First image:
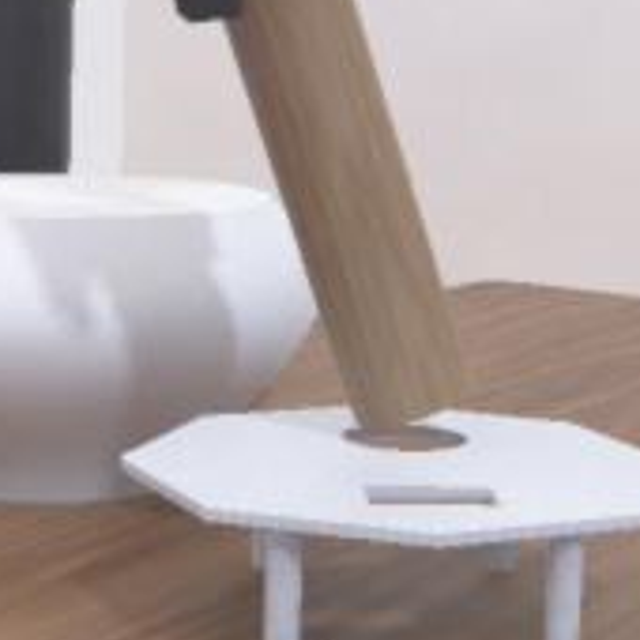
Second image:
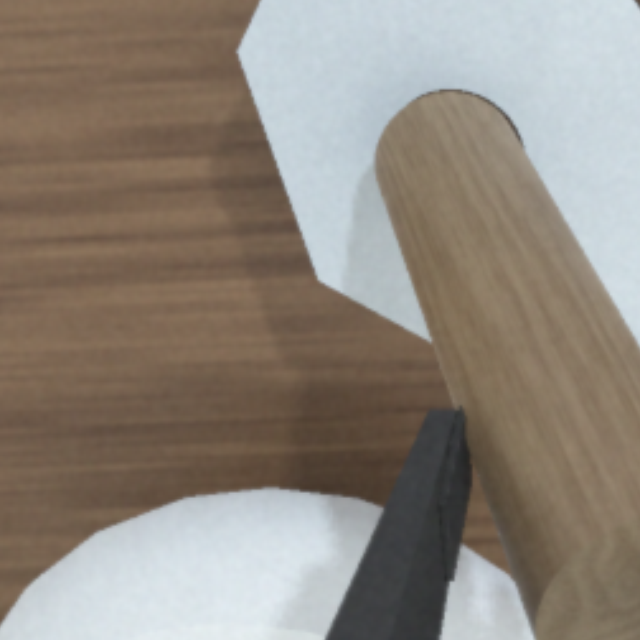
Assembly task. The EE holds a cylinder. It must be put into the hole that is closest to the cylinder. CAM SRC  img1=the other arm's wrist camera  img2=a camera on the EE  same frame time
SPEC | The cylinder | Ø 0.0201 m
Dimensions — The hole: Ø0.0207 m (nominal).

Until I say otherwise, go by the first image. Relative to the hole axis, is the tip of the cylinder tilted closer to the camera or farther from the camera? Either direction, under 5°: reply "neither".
Farther

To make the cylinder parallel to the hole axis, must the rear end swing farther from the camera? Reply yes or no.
Yes

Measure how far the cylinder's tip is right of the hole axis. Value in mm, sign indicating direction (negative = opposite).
1.1

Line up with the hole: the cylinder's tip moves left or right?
Left

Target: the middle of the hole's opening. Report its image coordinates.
[404, 437]

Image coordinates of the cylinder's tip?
[413, 400]

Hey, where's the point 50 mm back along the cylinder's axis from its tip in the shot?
[320, 110]

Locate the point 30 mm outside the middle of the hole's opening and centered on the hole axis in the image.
[412, 254]

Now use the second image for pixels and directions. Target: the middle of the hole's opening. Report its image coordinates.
[454, 162]

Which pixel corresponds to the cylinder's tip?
[447, 162]

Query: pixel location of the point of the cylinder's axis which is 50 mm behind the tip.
[531, 344]

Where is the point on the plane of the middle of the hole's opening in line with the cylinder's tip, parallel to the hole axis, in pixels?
[453, 153]

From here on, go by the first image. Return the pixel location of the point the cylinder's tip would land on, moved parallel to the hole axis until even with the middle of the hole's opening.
[411, 438]

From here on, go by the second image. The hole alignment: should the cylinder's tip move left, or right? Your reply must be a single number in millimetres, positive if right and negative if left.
0.1
